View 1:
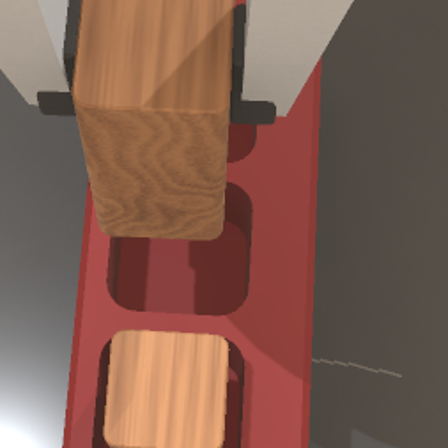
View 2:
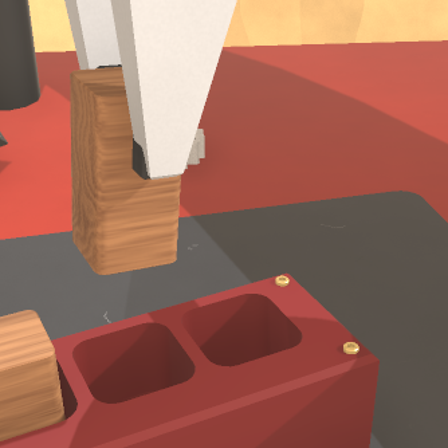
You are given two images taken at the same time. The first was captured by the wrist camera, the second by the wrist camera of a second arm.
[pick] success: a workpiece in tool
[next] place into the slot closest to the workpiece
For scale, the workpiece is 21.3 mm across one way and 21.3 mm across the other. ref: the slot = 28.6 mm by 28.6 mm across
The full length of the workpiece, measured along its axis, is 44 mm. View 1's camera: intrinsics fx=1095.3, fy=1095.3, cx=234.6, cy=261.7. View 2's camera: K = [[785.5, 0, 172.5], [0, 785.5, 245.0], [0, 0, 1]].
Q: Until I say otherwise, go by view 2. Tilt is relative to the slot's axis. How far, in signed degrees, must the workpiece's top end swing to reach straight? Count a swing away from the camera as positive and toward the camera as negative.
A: -2°

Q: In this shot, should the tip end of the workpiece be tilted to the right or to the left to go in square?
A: It should be tilted to the right.

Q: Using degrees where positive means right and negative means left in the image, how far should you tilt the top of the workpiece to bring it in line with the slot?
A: -5°

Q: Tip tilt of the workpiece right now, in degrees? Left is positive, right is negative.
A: +5°

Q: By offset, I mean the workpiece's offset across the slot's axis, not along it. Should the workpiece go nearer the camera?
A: Yes

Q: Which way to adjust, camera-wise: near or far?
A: Near.

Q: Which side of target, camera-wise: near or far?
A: Far.
